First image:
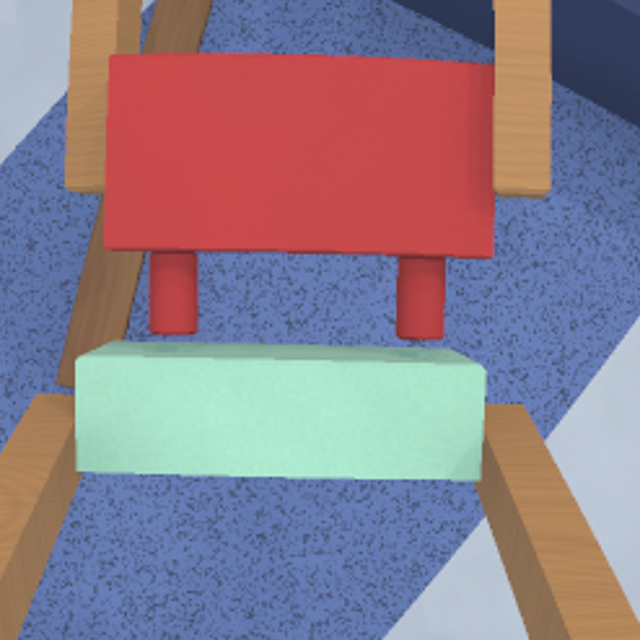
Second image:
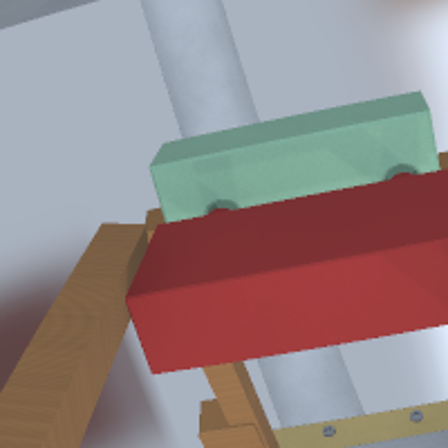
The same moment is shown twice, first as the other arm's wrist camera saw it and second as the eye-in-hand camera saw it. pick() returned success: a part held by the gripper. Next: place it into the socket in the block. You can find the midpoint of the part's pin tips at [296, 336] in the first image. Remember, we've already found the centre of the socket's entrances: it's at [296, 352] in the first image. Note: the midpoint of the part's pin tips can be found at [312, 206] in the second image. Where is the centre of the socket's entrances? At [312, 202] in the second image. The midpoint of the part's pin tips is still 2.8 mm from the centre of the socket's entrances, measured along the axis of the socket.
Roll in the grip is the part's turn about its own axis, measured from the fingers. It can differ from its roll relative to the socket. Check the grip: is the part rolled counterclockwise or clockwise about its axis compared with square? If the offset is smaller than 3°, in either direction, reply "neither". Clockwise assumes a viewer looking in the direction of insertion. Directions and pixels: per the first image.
counterclockwise
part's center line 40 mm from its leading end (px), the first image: [301, 109]
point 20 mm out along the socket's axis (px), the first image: [298, 238]
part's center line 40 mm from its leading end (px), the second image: [309, 287]
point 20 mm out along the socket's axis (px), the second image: [311, 237]
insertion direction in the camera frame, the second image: [0.01, -0.40, 0.92]
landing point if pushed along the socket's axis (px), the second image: [312, 201]
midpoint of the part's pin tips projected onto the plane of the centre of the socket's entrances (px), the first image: [296, 352]
